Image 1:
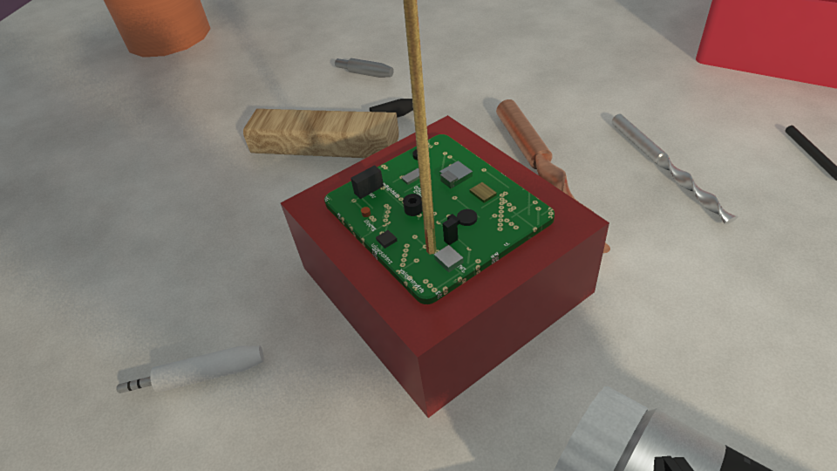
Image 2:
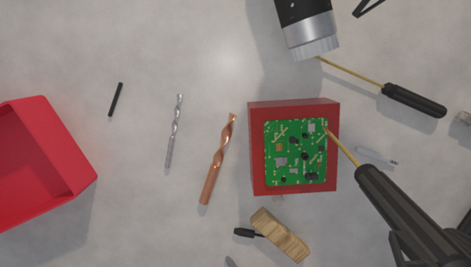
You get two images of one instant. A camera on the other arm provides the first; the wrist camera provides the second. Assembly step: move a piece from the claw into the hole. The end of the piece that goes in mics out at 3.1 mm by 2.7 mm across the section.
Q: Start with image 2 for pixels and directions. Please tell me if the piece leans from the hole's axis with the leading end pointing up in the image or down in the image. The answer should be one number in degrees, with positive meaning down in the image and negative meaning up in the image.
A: -4
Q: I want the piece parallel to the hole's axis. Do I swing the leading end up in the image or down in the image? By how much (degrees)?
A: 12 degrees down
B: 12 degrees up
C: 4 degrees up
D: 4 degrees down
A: D
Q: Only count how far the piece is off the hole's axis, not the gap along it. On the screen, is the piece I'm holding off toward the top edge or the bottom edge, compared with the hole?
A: top
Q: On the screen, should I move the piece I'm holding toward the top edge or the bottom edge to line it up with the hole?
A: bottom
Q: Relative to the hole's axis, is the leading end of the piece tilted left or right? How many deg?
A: Right, 4 degrees
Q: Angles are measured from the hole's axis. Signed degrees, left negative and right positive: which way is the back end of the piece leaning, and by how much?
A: -4°
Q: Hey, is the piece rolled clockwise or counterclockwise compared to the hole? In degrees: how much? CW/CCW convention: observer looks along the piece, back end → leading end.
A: Unclear from this view: somewhere between 14 degrees clockwise and 22 degrees counterclockwise. I'd look again from closer, or from another side.
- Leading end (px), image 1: (431, 251)
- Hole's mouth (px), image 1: (412, 200)
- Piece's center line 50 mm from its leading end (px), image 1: (418, 104)
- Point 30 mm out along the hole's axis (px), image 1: (403, 131)
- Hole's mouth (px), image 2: (305, 157)
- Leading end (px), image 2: (324, 127)
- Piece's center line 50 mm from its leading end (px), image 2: (343, 149)
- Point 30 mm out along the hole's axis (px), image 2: (315, 170)
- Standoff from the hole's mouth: 8.1 mm
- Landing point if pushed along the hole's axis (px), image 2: (320, 125)
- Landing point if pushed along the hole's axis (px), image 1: (433, 268)
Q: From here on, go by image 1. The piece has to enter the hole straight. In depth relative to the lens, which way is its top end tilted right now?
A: Away from the lens
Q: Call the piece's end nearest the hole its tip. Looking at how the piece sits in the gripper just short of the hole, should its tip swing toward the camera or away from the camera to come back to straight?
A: Its tip should swing 5° away from the camera.
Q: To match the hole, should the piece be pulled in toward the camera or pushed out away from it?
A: Pushed out
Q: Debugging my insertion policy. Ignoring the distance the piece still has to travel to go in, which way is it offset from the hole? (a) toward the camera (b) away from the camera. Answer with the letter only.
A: a
